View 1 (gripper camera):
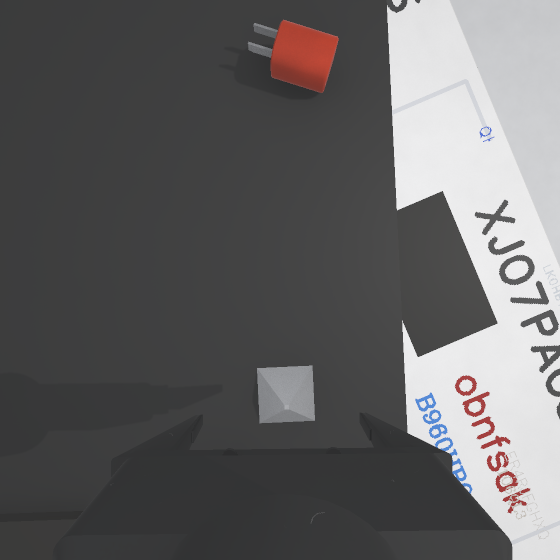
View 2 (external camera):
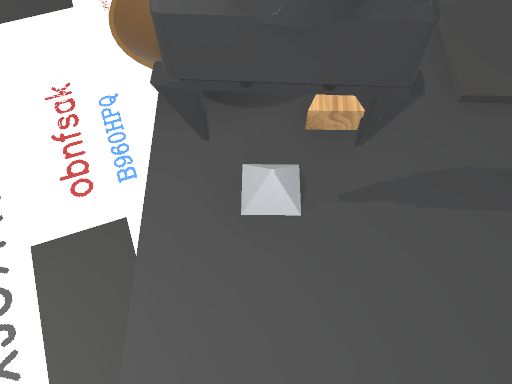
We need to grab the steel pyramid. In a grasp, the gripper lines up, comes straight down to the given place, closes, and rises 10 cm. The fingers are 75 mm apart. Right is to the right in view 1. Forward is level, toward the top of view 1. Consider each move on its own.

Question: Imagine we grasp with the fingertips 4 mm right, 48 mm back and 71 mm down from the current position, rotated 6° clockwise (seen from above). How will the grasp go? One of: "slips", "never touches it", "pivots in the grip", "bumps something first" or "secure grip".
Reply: never touches it

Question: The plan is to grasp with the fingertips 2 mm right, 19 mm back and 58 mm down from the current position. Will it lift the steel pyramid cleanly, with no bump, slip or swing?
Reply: No.

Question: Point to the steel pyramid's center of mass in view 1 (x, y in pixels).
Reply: (286, 397)
